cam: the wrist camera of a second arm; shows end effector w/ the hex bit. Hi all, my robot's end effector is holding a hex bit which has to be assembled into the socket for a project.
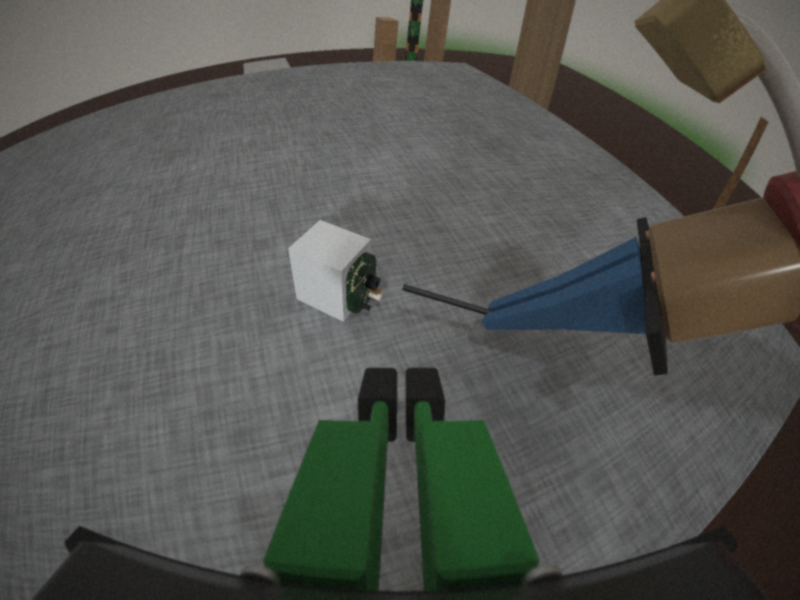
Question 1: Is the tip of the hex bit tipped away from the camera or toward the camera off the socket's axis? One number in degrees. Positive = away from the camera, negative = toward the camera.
-9
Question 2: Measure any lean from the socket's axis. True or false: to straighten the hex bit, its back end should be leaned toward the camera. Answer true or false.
true
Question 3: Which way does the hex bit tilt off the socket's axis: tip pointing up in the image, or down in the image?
down
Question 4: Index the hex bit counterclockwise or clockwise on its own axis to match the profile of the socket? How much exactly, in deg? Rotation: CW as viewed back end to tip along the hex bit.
Unclear from this view: probably between 42 degrees clockwise and 25 degrees counterclockwise. A closer look or another angle would help.
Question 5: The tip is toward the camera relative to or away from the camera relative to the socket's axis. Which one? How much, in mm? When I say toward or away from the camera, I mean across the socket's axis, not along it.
toward, 6 mm
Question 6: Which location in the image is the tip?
x=403, y=287
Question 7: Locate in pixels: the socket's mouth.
x=377, y=284
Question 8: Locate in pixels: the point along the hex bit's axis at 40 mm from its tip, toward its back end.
x=475, y=308
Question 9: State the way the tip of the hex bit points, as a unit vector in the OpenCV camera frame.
[-0.96, -0.28, 0.08]
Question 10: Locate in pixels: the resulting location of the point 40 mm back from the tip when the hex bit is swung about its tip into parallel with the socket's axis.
x=472, y=316
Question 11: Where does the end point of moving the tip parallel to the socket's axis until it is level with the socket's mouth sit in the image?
x=377, y=276
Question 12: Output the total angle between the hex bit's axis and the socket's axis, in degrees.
11 degrees
